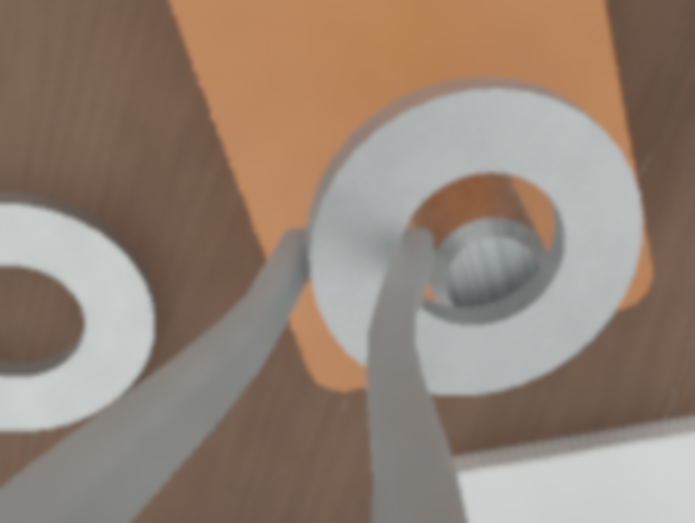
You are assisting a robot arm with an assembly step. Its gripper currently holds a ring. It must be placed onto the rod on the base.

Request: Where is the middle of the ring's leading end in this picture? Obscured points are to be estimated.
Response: (474, 234)
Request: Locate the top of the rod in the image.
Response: (492, 279)
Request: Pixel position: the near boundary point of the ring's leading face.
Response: (417, 88)
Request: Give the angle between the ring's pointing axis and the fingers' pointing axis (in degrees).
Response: 20.1°
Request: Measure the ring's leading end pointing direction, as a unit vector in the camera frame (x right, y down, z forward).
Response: [-0.35, -0.45, 0.82]
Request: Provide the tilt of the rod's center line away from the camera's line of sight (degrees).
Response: 29.9°
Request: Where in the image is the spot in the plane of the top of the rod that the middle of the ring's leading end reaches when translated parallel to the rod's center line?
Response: (472, 228)
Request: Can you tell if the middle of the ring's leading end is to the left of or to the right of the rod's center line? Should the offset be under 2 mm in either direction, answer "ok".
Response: ok
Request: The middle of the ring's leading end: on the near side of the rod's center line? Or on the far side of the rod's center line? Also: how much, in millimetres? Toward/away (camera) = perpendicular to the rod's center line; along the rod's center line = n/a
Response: near side, 8.7 mm
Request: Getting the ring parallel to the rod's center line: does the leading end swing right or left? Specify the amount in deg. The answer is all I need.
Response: right, 3.9°
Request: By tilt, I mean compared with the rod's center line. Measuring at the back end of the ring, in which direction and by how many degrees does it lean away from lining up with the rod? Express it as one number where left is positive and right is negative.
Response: -3.9°
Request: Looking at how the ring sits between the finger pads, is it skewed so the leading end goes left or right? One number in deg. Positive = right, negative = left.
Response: -20.1
